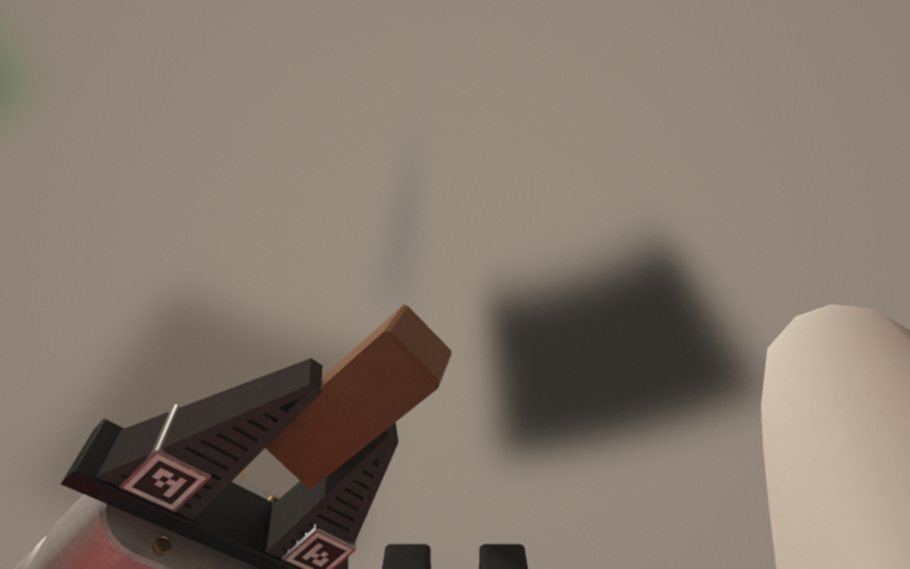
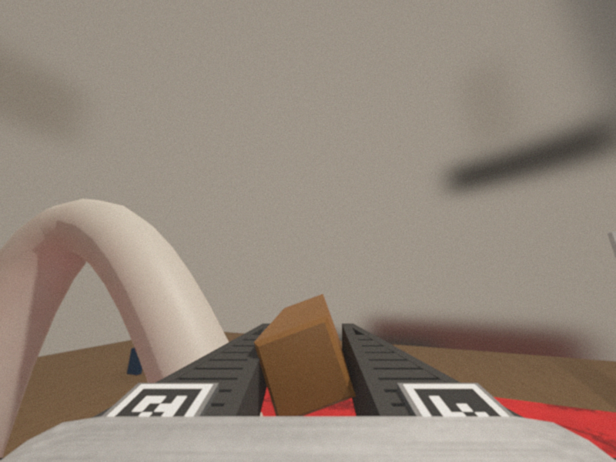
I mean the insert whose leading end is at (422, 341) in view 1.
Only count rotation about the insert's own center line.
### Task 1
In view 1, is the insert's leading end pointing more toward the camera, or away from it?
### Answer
toward
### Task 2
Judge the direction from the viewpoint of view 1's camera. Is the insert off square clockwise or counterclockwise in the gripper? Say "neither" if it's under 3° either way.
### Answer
clockwise
